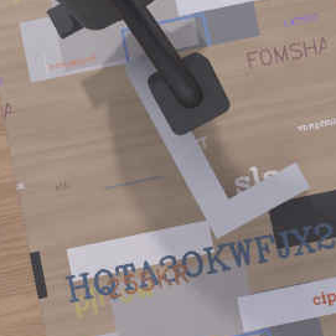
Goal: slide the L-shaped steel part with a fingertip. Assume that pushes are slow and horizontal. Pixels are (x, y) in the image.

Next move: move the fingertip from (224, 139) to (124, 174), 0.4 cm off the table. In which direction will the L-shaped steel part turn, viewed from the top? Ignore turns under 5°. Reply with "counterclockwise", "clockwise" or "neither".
counterclockwise
